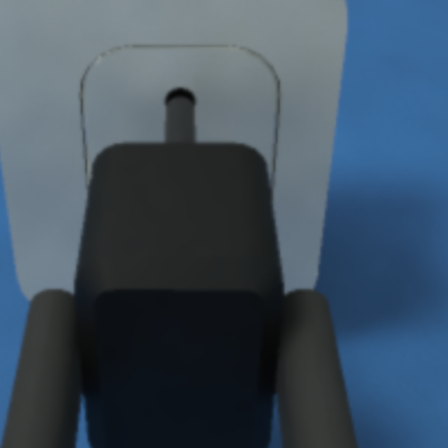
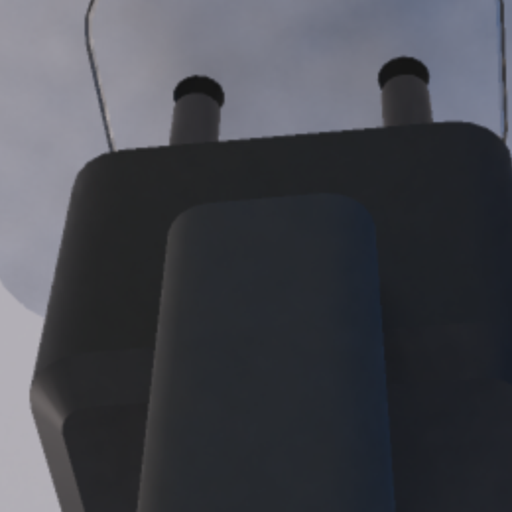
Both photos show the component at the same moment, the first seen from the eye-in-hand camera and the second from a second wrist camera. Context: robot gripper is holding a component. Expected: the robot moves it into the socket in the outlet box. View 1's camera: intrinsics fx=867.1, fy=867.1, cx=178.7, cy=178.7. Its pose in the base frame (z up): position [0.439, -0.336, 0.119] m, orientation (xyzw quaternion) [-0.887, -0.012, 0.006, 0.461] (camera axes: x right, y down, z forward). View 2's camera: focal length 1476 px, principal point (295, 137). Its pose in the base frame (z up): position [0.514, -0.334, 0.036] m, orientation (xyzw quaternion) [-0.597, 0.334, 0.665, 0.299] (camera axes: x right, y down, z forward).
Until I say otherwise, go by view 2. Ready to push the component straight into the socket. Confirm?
Yes. It's lined up and straight, so push it straight in.
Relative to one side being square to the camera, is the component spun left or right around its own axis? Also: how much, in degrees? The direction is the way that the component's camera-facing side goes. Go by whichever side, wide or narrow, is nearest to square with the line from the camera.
left, 6 deg
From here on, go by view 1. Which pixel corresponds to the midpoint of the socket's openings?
(180, 153)
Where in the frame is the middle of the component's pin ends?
(180, 161)
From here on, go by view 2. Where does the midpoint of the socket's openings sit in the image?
(300, 87)
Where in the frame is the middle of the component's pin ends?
(300, 100)
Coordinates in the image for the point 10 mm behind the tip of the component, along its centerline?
(300, 166)
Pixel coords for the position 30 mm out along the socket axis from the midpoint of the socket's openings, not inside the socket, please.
(301, 305)
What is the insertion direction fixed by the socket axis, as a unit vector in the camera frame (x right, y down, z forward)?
[0.00, -0.58, 0.82]
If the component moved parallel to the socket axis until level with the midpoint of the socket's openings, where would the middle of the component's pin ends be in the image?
(300, 87)
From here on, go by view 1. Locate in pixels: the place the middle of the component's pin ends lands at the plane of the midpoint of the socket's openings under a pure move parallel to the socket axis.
(180, 153)
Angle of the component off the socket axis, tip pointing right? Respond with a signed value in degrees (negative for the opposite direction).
0
